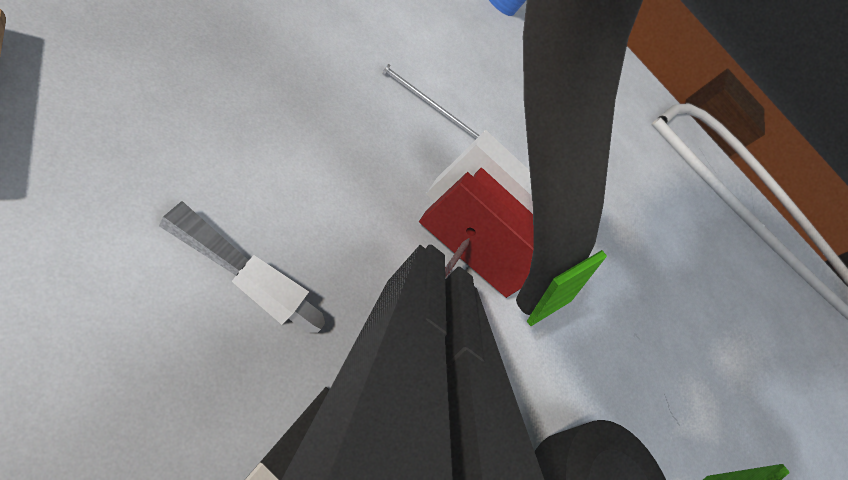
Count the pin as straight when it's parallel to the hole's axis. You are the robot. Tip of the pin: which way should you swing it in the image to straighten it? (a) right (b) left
b

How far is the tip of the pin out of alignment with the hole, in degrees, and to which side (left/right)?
5 degrees, right

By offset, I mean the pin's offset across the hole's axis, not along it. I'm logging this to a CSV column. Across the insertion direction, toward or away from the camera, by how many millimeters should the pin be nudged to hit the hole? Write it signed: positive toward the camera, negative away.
0.9

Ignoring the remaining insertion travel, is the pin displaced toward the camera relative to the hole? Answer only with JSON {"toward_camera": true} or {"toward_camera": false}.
{"toward_camera": false}

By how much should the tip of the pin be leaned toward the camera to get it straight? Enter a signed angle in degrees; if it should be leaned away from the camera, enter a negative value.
2°

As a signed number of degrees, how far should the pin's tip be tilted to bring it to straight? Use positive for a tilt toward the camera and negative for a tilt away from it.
+2°
